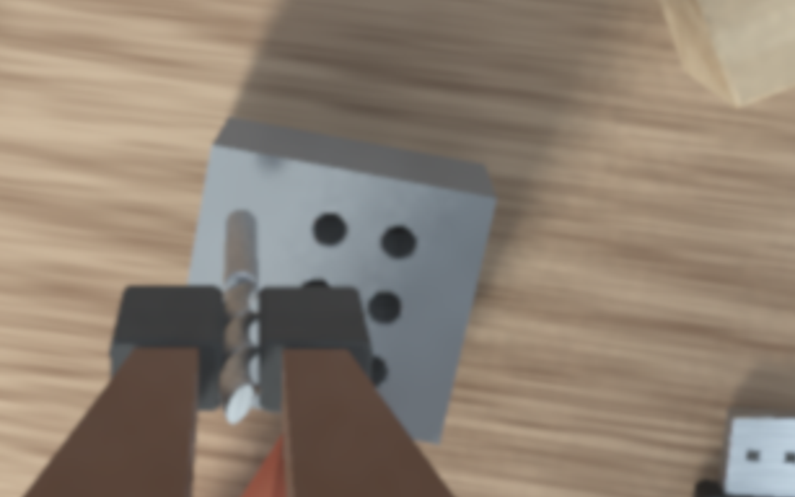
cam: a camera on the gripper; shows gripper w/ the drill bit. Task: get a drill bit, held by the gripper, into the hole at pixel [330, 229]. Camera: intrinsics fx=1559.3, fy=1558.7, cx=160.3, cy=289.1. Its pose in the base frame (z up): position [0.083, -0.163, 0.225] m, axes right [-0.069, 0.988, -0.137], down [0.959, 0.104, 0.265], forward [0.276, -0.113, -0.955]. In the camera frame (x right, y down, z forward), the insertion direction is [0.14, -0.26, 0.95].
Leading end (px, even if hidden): (241, 223)
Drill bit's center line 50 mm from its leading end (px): (240, 362)
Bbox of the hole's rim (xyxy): [312, 212, 347, 246]
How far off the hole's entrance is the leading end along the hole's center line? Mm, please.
Hard to tell when looking along the axis: roughly 0 to 9 mm. A side view would help.
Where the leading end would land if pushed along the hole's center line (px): (245, 213)
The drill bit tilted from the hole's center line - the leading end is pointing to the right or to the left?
Left
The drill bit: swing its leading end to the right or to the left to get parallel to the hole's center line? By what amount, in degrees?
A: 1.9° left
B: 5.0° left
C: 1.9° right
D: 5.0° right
D
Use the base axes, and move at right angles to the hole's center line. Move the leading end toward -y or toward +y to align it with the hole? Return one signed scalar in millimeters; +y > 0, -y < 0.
+11
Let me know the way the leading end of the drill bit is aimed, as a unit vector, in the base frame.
[-0.04, -0.09, -1.00]
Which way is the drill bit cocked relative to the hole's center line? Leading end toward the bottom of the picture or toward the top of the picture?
Up
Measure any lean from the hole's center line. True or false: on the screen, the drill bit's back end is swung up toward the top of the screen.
False
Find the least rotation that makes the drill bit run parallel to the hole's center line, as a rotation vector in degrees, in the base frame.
[5, -2, 0]
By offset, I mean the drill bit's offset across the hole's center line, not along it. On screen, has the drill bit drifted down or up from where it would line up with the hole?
Up
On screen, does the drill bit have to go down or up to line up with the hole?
Down
